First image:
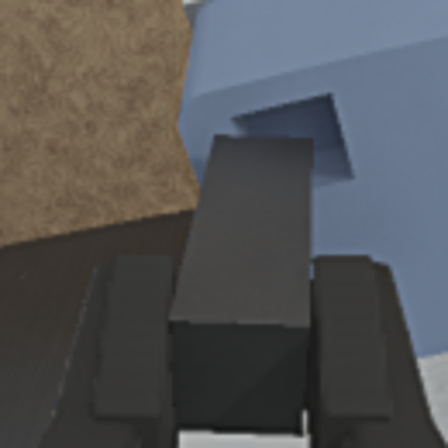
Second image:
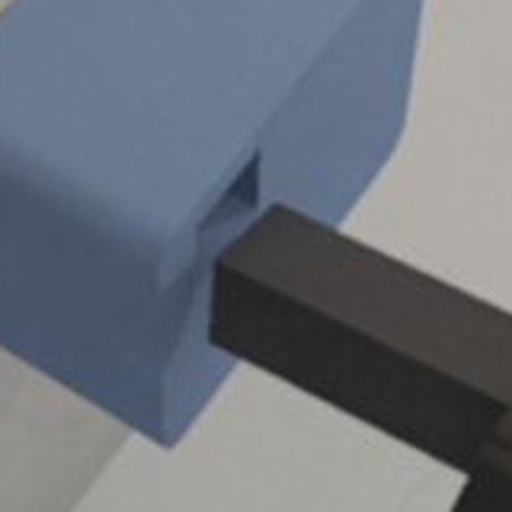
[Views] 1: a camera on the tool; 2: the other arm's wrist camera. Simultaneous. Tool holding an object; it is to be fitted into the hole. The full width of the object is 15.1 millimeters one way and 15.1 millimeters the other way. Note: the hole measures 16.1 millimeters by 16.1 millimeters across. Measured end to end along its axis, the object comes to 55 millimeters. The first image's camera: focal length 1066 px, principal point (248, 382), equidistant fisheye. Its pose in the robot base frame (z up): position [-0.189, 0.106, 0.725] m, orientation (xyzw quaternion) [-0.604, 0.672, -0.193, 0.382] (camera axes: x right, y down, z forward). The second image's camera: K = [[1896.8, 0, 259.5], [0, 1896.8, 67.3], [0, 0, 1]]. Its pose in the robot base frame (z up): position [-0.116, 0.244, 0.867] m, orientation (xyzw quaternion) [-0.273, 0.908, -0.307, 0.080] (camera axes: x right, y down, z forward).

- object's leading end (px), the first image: (262, 181)
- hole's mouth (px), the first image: (294, 148)
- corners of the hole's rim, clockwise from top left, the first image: (230, 117), (331, 92), (355, 179), (259, 201)
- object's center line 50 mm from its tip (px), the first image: (241, 356)
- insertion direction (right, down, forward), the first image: [0.02, -0.66, 0.75]
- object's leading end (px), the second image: (241, 271)
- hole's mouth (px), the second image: (227, 218)
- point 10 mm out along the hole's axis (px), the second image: (288, 253)
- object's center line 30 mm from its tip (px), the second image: (433, 366)
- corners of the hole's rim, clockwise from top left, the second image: (260, 145), (258, 209), (195, 290), (194, 228)
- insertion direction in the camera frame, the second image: [-0.84, -0.45, 0.31]
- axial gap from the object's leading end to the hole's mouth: 5.8 mm
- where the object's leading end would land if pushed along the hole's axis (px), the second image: (205, 251)
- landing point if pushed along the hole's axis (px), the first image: (263, 162)
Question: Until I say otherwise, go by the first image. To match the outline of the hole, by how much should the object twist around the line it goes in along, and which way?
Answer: Anticlockwise, 16°.
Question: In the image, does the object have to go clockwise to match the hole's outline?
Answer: No.
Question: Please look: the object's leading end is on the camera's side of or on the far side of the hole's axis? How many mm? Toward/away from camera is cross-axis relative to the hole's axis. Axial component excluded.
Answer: far side, 2.6 mm
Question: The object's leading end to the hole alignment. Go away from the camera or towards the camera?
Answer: towards
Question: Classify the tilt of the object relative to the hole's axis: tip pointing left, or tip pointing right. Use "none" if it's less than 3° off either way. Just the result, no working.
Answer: none
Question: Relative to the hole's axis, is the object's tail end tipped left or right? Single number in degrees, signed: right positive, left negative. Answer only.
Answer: -2
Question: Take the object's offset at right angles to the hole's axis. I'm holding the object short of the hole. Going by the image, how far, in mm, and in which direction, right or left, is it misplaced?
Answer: 4.9 mm, left
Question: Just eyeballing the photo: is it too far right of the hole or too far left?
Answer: It's too far left.
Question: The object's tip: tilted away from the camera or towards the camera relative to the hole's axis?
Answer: away
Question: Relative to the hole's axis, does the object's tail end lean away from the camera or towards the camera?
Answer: towards
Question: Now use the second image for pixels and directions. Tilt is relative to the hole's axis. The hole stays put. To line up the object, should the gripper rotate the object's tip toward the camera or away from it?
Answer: Rotate the tip 7° toward the camera.
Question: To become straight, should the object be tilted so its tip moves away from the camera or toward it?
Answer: It should be tilted so its tip moves toward the camera.
